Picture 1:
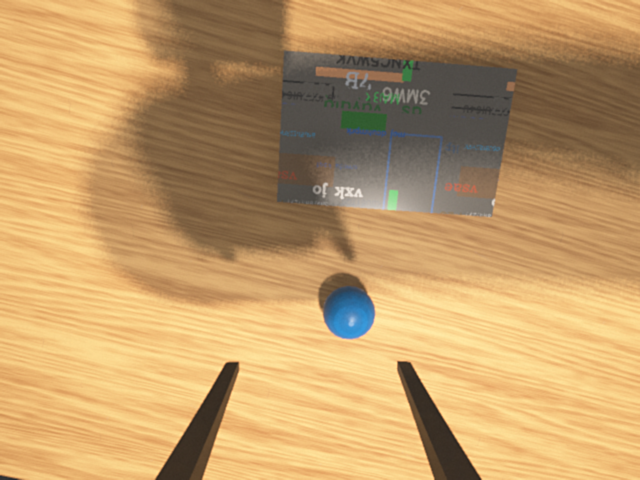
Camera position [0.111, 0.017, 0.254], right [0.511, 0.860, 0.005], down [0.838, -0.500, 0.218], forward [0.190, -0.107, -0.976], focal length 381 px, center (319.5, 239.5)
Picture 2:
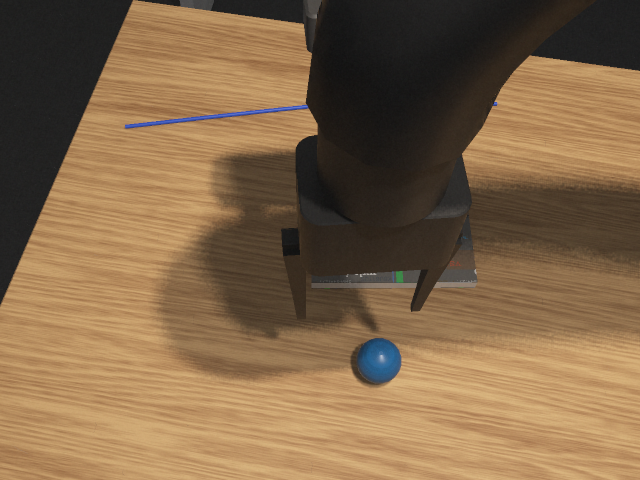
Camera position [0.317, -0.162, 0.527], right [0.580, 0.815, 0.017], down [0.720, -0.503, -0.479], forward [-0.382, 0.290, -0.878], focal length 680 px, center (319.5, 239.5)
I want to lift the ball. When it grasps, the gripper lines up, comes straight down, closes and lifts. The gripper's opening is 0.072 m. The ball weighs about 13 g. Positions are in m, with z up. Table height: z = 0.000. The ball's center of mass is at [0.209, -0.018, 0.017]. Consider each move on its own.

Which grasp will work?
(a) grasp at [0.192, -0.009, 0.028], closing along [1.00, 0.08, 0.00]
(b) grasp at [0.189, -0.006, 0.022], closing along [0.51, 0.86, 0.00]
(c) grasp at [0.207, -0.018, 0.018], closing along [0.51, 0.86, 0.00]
(c)
